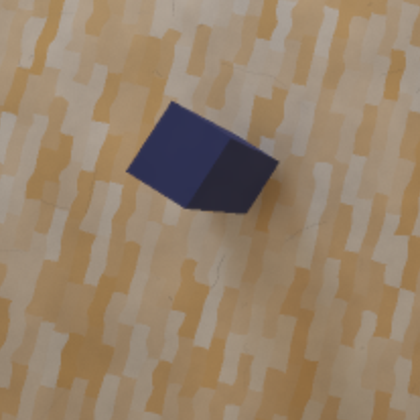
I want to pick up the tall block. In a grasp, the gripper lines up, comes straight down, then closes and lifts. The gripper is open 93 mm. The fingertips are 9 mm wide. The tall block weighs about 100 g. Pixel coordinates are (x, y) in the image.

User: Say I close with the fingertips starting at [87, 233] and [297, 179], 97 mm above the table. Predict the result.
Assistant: A finger catches its edge, and pushes it aside.
